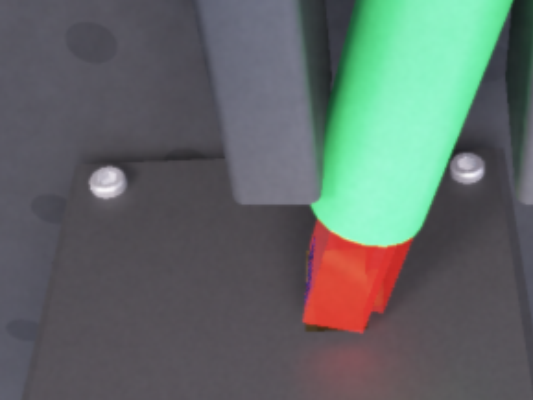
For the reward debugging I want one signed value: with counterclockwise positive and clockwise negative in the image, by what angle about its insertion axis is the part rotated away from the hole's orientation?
-3°
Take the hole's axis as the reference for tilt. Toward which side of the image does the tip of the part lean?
Left
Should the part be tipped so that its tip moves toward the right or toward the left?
Its tip should move toward the right.
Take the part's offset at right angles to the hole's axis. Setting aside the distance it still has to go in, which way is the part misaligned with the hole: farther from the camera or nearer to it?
Nearer
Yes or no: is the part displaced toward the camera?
Yes
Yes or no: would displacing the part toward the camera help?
No
